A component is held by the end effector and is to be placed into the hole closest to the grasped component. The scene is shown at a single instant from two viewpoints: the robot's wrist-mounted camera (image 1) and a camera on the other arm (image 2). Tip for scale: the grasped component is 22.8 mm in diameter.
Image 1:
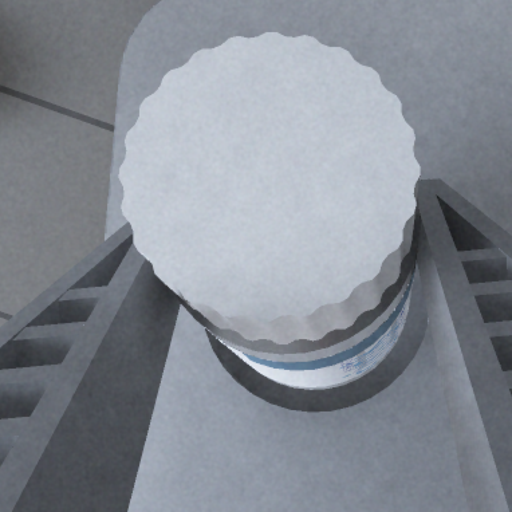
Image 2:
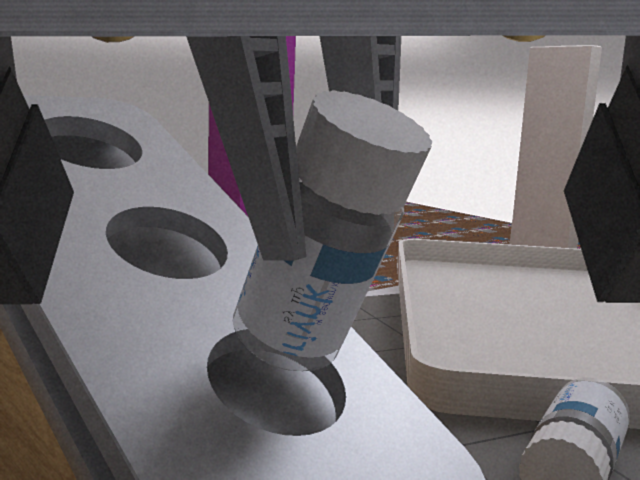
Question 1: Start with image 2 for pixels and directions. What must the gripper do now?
It's lined up and straight, so slide it straight in.
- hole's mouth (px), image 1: (315, 296)
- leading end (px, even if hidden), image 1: (315, 298)
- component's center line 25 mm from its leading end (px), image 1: (298, 251)
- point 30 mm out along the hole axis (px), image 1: (295, 242)
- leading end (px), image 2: (284, 337)
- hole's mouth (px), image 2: (278, 377)
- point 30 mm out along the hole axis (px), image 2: (325, 266)
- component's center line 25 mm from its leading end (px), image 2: (324, 239)
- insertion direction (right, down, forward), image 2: [-0.33, 0.81, 0.49]
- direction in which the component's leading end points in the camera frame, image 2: [-0.33, 0.81, 0.49]
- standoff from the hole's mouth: 9.9 mm
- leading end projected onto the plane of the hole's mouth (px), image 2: (269, 372)
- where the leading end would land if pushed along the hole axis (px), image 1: (320, 311)
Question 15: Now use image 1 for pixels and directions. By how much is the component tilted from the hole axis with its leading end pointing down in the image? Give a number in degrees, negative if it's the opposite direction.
0
